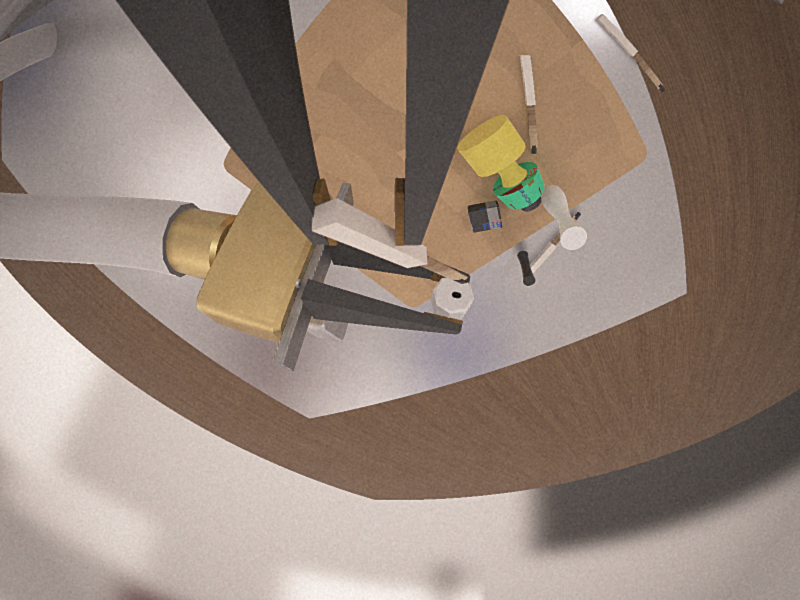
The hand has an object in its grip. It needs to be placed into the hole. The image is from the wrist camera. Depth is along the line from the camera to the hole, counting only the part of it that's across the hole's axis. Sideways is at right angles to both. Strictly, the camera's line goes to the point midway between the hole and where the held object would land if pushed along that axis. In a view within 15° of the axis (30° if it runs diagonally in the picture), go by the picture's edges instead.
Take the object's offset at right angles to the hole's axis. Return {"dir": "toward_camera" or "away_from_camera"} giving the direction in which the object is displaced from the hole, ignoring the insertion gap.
{"dir": "toward_camera"}

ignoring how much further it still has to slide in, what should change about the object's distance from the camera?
make it farther

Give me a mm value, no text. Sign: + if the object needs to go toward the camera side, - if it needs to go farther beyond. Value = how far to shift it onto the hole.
-3.6

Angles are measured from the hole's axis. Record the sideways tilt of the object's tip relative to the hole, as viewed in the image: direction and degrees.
Right, 22°

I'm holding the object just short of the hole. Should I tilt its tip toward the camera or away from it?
Toward the camera.

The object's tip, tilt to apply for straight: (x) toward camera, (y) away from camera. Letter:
x

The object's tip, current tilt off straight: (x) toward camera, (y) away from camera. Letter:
y
